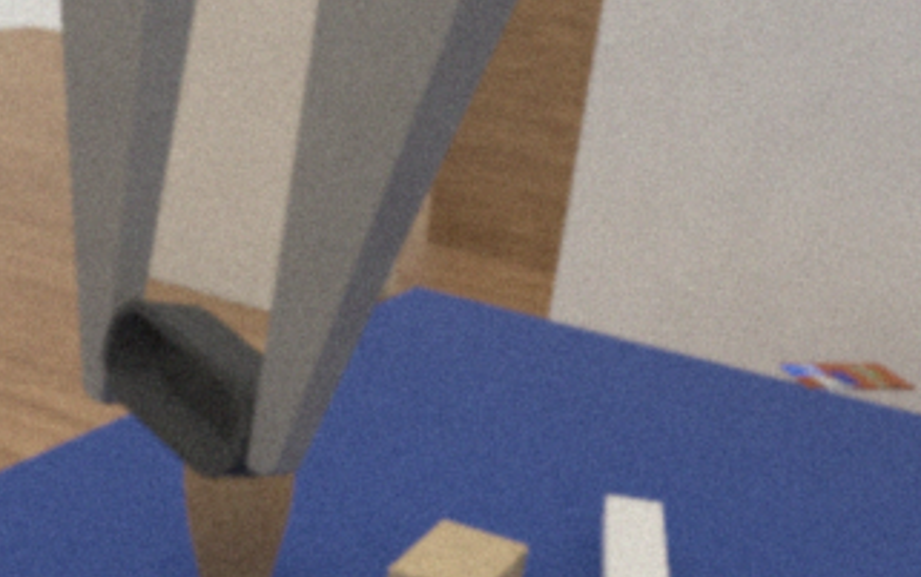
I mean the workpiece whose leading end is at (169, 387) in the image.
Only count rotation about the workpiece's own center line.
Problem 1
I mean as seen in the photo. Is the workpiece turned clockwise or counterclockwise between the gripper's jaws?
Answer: Clockwise
